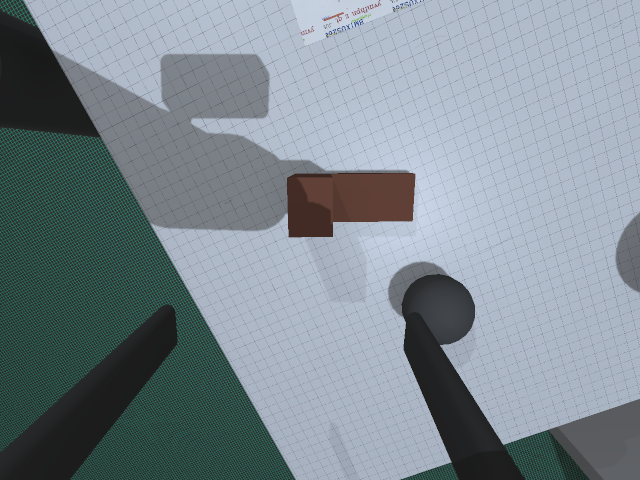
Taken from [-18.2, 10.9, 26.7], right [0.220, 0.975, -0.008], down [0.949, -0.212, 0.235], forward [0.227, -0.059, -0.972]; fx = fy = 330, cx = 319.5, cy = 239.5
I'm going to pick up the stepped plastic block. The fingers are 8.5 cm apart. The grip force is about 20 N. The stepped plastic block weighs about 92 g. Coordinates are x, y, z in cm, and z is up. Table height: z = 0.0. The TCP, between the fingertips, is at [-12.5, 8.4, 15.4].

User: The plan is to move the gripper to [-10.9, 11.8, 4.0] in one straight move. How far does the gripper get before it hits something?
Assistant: All the way
